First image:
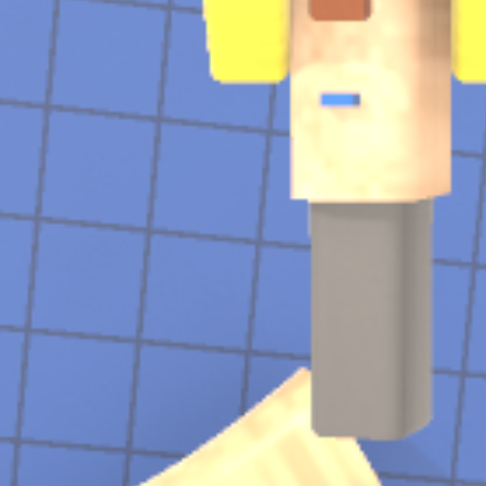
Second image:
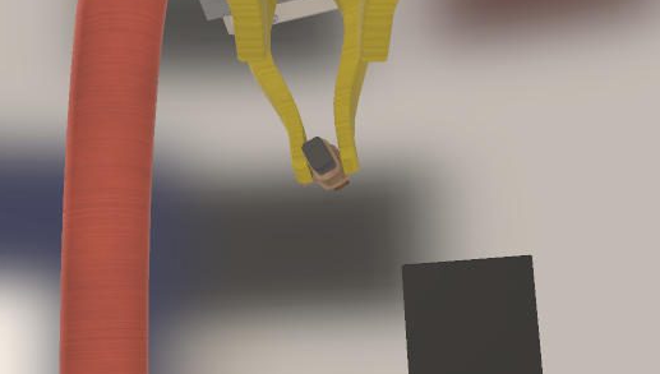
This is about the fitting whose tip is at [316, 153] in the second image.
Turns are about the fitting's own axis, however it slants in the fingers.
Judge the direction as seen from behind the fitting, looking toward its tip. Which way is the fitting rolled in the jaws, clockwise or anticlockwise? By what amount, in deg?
Clockwise, 17 degrees

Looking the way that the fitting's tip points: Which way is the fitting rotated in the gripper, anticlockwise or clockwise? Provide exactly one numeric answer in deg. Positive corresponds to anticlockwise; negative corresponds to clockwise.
-17

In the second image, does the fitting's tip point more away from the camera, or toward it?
Toward
